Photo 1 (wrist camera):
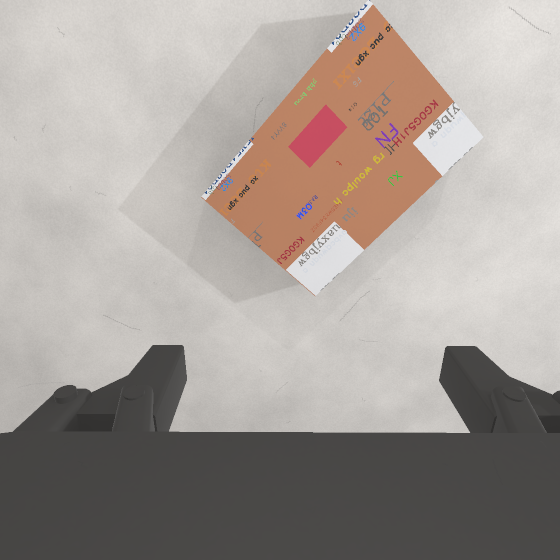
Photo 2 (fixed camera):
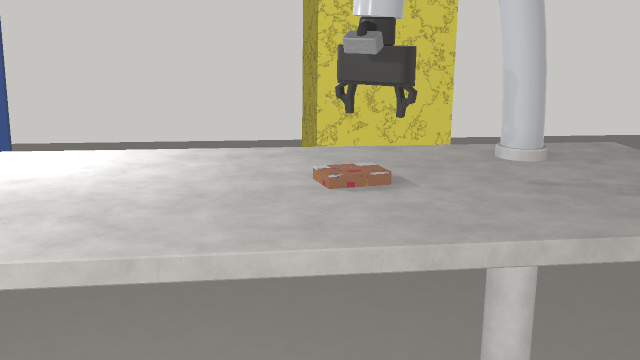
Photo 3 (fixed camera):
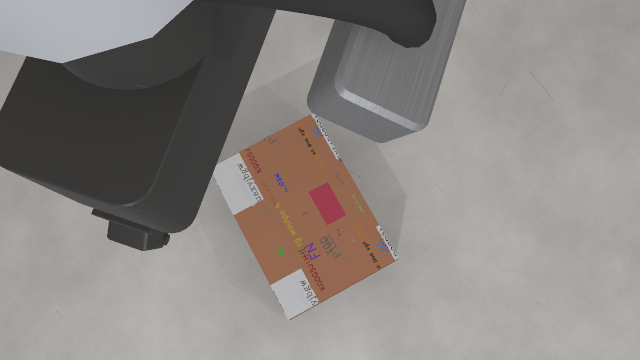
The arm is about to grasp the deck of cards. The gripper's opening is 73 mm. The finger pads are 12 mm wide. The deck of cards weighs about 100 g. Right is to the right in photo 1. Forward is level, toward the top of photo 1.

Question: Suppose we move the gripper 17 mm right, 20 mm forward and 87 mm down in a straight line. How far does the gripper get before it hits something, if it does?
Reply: About 79 mm
